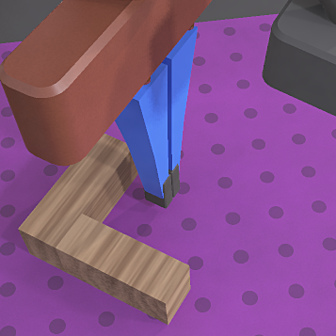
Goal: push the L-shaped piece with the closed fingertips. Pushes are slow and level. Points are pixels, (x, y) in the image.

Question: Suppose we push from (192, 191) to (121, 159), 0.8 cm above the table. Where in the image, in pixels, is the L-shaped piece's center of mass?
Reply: (101, 230)

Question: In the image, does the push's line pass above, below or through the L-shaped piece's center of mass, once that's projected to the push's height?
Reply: Above it

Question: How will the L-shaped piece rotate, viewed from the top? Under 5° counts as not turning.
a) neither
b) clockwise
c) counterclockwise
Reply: c
